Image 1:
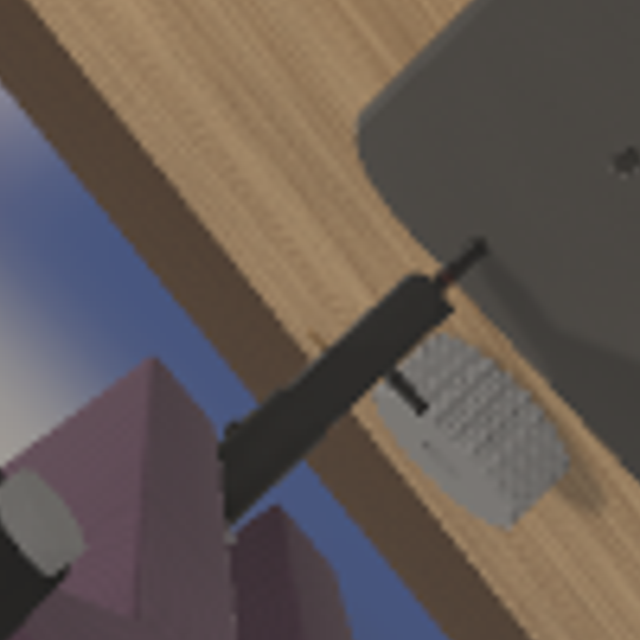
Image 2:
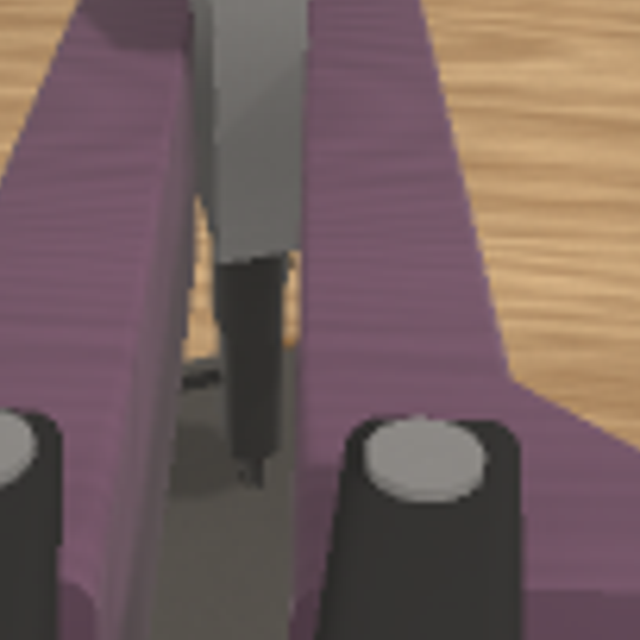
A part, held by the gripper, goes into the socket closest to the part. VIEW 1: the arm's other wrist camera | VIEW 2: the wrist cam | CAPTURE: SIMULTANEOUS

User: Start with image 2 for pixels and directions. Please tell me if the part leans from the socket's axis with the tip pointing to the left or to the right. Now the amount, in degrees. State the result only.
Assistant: 0.0 degrees

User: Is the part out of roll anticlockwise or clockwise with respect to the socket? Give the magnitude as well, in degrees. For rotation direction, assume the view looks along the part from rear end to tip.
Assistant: Unclear from this view: probably between 7.0 degrees clockwise and 24.0 degrees anticlockwise. I'd look again from closer, or from another side.
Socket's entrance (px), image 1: (478, 248)
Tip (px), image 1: (477, 248)
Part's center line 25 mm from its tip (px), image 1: (238, 471)
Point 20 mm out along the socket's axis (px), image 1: (288, 425)
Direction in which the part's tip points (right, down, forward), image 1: [0.73, -0.66, 0.16]
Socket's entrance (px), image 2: (248, 464)
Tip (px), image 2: (249, 465)
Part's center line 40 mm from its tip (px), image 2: (247, 95)
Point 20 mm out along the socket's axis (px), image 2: (247, 294)
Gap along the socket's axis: 0 mm
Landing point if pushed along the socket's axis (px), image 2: (249, 466)
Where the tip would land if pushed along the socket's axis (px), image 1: (478, 247)

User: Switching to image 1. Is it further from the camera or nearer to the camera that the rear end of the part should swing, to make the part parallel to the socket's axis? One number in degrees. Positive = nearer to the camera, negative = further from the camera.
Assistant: -0.2
